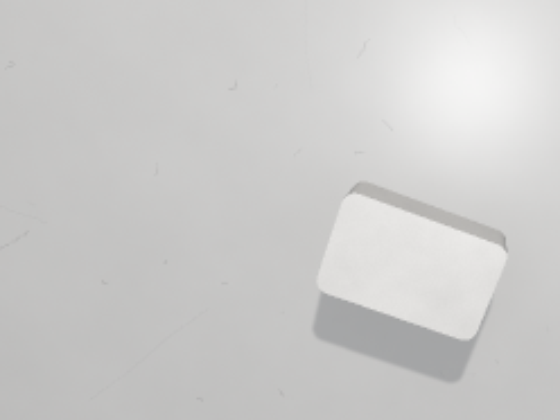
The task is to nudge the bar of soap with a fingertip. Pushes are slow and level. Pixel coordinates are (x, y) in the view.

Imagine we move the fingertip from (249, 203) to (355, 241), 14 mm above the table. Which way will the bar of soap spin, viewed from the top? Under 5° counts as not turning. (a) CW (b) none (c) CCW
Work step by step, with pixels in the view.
In the view, it goes mostly right.
The center of mass is at (414, 260).
The push's line passes through the center of mass.
Pushing right, through the center of mass, slides it with almost no turn.
Answer: b
